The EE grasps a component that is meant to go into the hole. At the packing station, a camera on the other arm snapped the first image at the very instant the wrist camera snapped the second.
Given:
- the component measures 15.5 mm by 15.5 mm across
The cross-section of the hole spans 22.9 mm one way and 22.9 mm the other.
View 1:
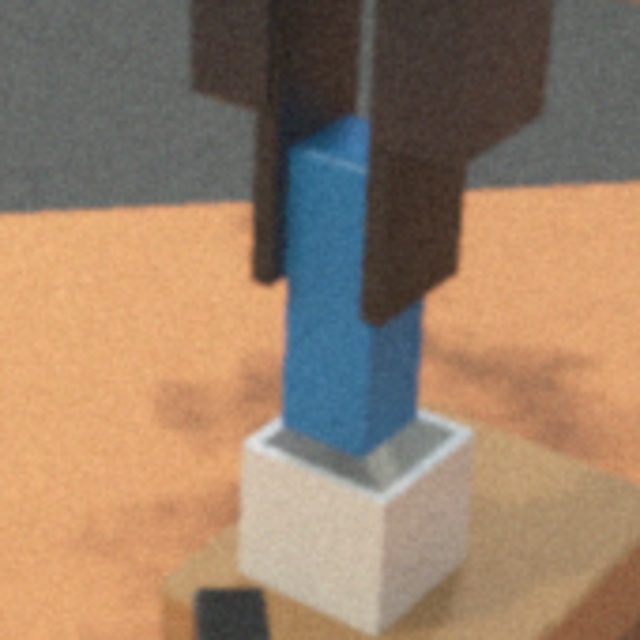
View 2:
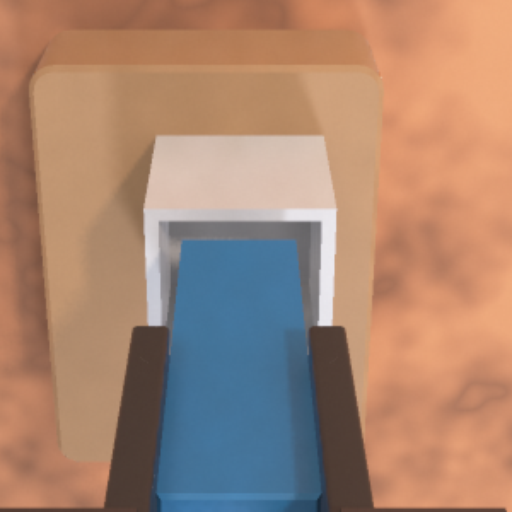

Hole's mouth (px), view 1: (359, 437)
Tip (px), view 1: (349, 423)
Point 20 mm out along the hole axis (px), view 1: (365, 329)
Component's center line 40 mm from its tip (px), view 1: (360, 197)
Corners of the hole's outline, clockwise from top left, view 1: (259, 442), (339, 385), (458, 432), (380, 494)
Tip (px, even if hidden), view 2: (238, 286)
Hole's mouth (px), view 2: (240, 291)
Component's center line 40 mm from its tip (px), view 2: (238, 492)
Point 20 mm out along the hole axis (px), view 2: (240, 377)
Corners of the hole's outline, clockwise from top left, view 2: (158, 221), (322, 221), (317, 357), (162, 357)
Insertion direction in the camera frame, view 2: [0.00, -0.38, 0.92]
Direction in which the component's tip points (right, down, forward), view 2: [0.00, -0.38, 0.93]
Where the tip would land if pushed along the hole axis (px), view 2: (238, 270)
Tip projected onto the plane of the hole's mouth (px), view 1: (347, 447)
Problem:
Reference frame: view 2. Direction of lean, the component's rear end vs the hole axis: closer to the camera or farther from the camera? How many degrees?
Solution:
0 deg
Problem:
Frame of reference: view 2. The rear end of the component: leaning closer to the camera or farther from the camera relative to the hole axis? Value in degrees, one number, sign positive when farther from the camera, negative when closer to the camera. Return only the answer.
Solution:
0
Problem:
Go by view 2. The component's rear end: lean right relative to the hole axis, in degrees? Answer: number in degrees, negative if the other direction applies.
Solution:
0
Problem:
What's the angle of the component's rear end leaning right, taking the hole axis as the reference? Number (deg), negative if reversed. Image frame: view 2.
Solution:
0
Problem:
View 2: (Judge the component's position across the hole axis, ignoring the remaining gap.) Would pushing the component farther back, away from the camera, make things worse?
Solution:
No
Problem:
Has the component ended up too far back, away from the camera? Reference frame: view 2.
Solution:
No
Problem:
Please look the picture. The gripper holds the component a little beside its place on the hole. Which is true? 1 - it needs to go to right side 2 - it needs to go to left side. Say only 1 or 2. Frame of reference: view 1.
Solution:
1
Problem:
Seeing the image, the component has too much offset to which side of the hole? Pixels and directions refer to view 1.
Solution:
The left
